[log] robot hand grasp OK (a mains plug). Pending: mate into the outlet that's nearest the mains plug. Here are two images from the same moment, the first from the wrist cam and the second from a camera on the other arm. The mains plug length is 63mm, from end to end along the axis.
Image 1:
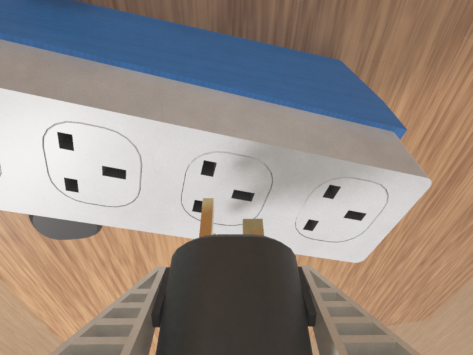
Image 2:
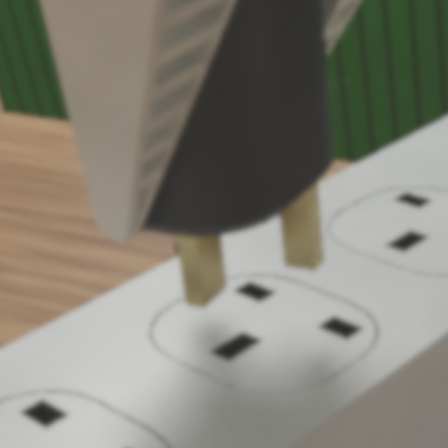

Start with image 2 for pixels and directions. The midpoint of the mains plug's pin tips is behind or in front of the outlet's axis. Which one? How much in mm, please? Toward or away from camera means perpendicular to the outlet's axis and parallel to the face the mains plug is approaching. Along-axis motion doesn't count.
0 mm
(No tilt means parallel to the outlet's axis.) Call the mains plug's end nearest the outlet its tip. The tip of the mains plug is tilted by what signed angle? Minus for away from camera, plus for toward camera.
+2°
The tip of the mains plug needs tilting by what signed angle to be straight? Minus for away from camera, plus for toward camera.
-2°
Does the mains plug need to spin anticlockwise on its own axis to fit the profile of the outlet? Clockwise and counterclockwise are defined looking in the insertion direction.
no
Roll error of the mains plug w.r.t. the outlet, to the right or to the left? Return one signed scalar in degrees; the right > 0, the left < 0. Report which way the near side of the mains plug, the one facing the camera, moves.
14
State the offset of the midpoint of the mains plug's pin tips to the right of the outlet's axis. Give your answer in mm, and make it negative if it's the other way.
-6
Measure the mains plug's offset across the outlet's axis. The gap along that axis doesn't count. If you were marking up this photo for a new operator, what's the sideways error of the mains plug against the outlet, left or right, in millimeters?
Left, 6 mm
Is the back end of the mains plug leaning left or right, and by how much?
Left, 3°
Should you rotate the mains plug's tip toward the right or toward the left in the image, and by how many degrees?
Toward the left, 3°
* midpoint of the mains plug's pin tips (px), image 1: [233, 220]
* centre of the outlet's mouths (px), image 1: [225, 192]
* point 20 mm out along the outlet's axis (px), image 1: [224, 229]
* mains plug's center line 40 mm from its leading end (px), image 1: [234, 323]
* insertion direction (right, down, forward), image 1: [-0.01, -0.65, 0.76]
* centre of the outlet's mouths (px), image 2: [263, 329]
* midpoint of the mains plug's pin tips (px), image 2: [227, 279]
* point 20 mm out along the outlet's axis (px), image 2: [258, 235]
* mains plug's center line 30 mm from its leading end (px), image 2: [209, 125]
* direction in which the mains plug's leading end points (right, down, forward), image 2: [0.08, 0.88, 0.47]
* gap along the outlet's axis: 11 mm
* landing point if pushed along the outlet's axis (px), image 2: [231, 332]
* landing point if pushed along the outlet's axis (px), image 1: [233, 201]
